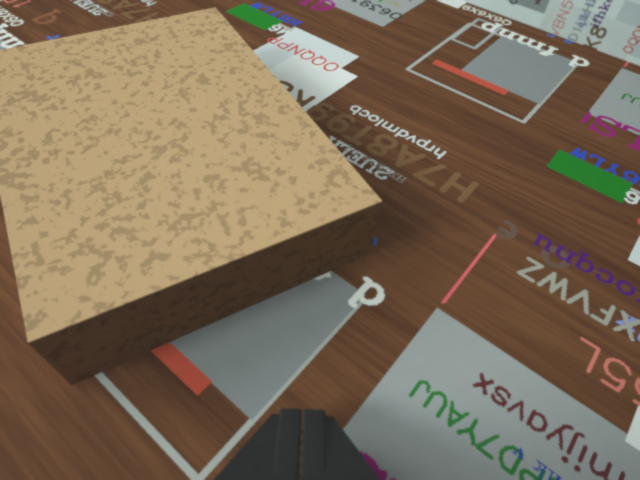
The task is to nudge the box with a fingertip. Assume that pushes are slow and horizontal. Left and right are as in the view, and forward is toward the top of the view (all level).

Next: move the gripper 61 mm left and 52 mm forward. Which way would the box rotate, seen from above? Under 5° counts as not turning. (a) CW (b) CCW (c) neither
a
